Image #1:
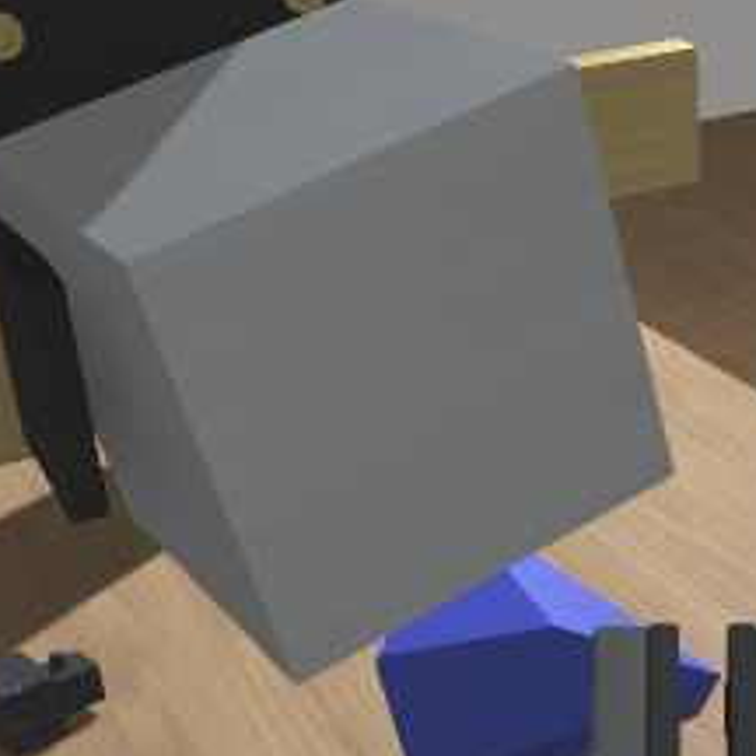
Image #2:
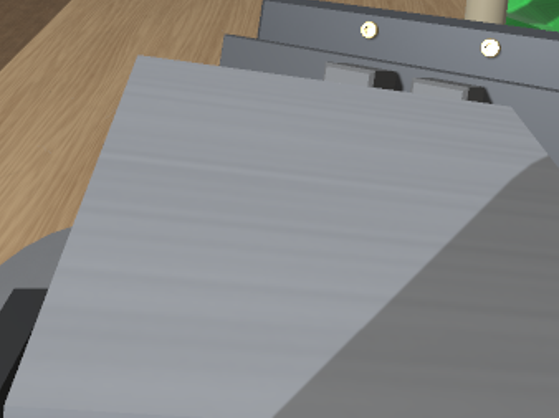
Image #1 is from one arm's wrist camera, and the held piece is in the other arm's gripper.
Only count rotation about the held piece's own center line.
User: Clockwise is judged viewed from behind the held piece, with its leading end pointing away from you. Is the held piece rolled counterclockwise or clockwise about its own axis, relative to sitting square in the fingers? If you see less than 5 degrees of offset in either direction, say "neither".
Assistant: clockwise

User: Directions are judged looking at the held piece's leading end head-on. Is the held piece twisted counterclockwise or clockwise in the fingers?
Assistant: counterclockwise
